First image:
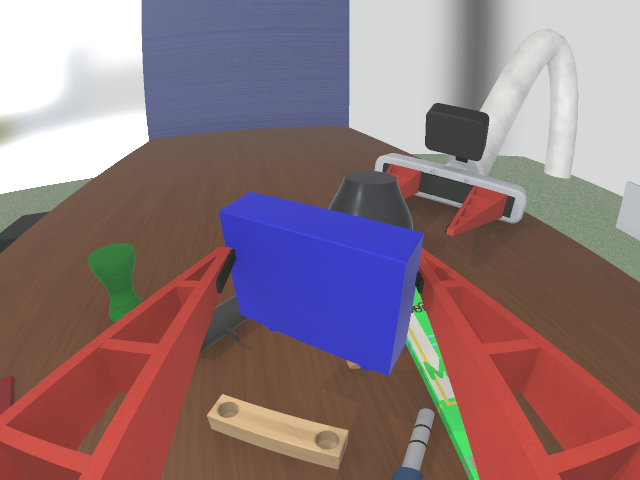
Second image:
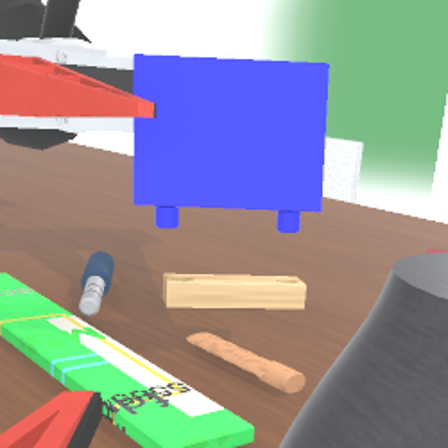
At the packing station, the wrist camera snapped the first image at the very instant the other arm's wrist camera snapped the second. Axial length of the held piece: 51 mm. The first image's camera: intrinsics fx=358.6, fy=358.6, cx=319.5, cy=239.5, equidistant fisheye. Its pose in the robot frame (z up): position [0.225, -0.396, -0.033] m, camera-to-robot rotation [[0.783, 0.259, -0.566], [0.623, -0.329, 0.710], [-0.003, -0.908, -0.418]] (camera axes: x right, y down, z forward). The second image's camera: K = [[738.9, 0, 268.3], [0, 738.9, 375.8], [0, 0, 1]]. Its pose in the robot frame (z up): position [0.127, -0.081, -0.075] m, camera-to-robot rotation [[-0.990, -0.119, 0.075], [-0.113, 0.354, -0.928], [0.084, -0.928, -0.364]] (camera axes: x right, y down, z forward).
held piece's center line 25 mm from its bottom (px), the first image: (317, 291)
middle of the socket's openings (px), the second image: (235, 278)
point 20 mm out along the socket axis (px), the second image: (239, 224)
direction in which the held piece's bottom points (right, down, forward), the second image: [-0.04, 0.97, 0.25]
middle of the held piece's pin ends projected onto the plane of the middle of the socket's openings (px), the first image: (319, 384)

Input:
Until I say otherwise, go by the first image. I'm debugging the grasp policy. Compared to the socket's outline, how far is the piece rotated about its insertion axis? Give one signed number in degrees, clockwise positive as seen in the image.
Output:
12°

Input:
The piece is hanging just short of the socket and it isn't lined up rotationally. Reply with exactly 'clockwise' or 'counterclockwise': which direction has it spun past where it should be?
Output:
clockwise

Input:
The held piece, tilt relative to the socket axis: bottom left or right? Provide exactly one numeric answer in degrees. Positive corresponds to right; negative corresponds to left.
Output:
+2

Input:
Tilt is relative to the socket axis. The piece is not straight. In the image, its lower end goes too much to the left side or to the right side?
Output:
right

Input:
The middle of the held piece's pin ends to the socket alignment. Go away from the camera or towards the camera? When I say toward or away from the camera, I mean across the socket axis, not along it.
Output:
towards

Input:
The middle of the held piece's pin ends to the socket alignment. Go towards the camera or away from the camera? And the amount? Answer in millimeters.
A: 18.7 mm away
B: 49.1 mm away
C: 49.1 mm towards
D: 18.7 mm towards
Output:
D

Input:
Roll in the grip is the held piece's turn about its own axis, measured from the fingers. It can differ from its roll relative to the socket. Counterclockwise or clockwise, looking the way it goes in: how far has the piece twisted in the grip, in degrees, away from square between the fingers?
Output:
clockwise, 30 degrees

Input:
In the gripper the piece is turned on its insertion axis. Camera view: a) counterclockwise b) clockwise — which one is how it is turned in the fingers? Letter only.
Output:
b

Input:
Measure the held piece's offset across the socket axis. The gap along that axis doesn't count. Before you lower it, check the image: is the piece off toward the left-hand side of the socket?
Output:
No

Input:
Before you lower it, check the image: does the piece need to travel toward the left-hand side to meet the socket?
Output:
Yes
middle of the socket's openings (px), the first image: (275, 424)
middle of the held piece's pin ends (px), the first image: (319, 343)

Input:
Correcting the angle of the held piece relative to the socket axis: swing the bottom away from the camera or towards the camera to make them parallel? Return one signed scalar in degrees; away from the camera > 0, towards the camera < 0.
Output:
-7

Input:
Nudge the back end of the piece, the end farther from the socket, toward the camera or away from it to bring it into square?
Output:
Away from it
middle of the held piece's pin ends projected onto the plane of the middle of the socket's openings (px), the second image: (223, 296)
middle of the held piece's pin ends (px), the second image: (227, 230)

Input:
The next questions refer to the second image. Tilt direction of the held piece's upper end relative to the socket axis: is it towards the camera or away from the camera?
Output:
away

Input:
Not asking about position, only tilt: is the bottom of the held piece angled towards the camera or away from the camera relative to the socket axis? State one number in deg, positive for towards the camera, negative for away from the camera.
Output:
+7
